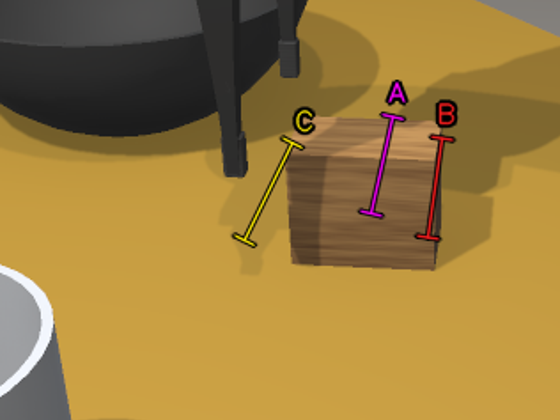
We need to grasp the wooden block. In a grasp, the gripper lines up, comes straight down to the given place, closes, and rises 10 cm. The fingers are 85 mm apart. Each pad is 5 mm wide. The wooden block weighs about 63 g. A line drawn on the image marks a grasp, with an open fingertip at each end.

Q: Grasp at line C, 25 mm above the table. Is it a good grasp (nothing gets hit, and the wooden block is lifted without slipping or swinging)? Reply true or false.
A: false
